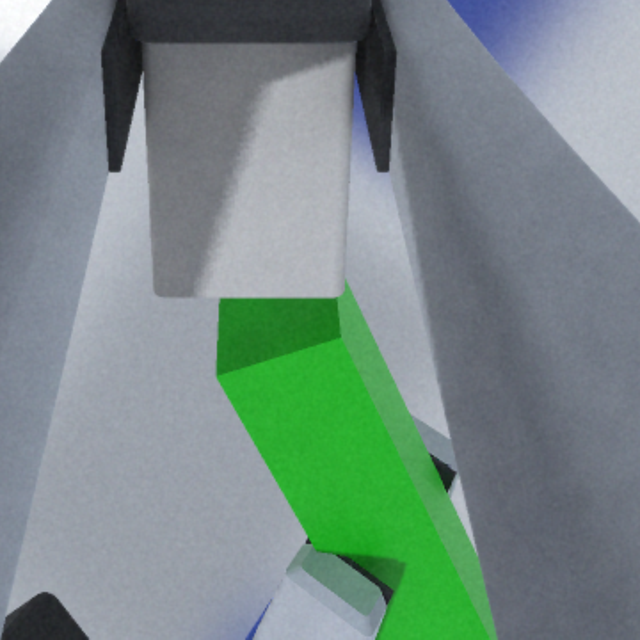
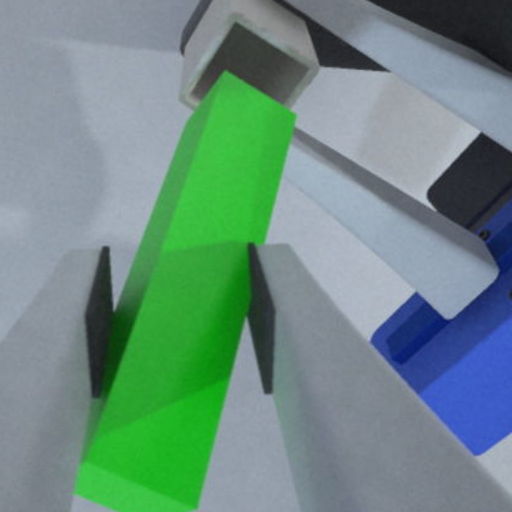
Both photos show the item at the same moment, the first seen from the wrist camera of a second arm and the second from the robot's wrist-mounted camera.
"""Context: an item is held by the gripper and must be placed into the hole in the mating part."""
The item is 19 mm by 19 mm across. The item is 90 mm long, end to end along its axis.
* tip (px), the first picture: [276, 309]
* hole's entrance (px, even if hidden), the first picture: [248, 240]
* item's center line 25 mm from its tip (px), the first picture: [335, 422]
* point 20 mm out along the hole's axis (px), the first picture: [248, 348]
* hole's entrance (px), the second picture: [248, 84]
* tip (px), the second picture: [239, 118]
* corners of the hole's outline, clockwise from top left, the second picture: [235, 22], [310, 69], [259, 140], [187, 98]
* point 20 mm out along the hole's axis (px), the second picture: [250, 117]
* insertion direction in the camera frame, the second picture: [0.05, -0.60, 0.80]
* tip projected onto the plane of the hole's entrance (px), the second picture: [238, 98]
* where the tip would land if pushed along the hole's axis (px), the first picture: [277, 240]

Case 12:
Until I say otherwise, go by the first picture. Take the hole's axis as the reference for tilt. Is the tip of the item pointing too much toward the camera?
Yes

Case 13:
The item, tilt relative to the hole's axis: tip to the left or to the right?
left

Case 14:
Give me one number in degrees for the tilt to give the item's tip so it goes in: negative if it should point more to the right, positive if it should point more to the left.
-23°

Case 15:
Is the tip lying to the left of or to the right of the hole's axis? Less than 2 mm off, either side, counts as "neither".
right

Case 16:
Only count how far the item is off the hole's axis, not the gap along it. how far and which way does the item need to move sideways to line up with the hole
4 mm left

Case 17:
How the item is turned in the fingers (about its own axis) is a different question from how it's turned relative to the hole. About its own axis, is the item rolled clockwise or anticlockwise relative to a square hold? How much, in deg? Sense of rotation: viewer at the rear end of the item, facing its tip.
28° clockwise
